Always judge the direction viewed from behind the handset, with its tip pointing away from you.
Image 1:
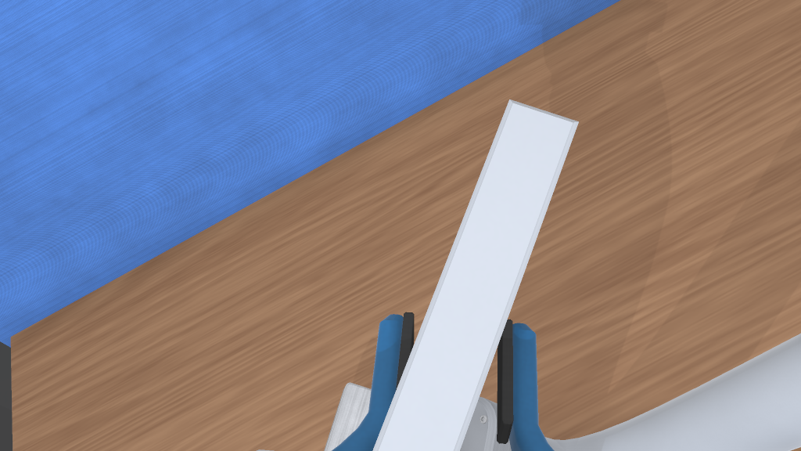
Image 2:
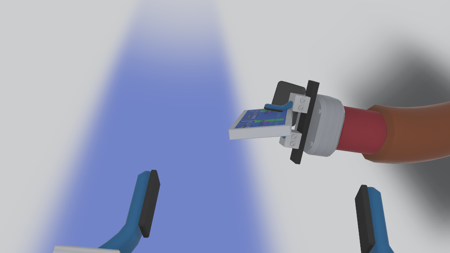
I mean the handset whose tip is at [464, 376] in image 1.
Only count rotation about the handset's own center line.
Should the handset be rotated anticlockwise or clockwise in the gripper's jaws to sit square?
Anticlockwise
